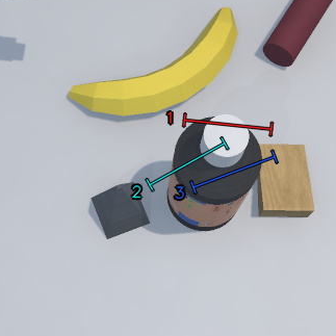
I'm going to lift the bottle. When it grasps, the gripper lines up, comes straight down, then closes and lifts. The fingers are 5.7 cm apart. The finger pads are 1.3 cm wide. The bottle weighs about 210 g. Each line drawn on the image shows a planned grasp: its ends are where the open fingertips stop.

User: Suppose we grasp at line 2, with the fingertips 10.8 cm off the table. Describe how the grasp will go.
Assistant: A finger hits the bottle on the way in.
